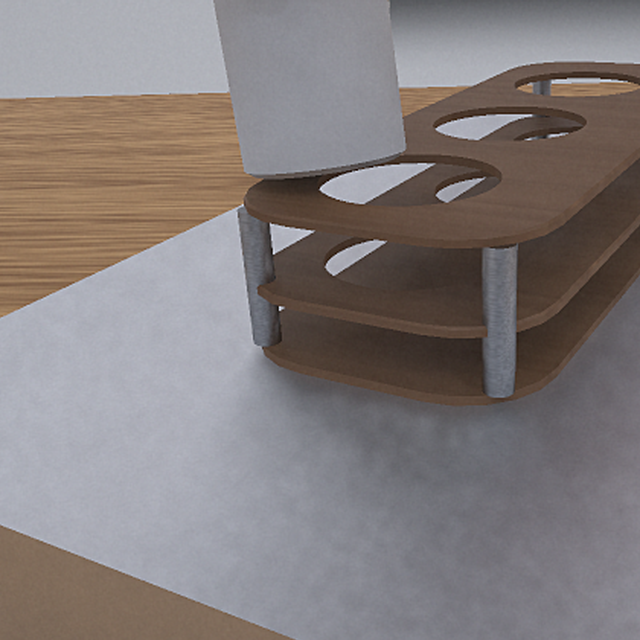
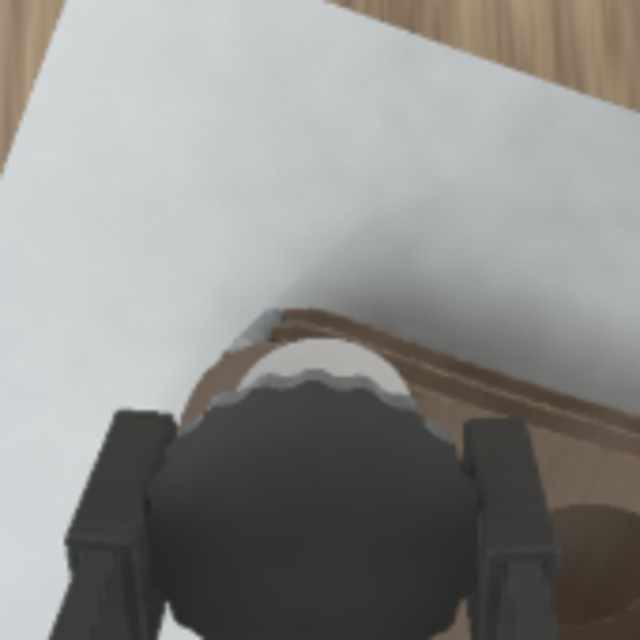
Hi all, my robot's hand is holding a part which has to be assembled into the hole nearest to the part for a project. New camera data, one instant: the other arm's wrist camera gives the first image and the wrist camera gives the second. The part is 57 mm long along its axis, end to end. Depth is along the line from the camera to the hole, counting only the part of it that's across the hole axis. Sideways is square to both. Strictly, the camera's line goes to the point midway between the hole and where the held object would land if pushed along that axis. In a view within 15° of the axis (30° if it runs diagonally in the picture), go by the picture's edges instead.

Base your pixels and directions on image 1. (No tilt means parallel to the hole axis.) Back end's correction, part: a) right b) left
a

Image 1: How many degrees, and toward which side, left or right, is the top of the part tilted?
5 degrees, left

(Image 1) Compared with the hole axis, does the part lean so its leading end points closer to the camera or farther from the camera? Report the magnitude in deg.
closer, 8 degrees

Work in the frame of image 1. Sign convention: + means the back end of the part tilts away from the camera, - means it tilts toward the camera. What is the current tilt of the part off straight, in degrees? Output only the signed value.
+8

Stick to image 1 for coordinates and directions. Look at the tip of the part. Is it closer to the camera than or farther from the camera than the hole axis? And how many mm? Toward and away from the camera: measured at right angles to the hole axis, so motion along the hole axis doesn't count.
farther, 4 mm

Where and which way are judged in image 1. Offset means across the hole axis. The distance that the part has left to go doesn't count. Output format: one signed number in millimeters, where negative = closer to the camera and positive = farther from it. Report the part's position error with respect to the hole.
4
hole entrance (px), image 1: (409, 178)
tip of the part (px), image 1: (326, 164)
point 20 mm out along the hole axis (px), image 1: (405, 54)
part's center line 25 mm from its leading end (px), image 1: (302, 9)
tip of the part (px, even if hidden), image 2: (323, 424)
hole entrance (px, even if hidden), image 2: (320, 503)
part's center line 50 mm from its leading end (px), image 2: (314, 519)
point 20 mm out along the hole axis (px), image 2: (299, 555)
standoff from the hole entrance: 2 mm
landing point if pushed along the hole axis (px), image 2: (325, 420)
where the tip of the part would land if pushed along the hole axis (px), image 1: (327, 176)

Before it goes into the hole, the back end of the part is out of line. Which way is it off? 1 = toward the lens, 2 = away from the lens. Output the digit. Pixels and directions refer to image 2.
1

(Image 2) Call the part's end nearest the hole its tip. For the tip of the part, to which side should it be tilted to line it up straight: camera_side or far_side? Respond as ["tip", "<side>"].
["tip", "camera_side"]
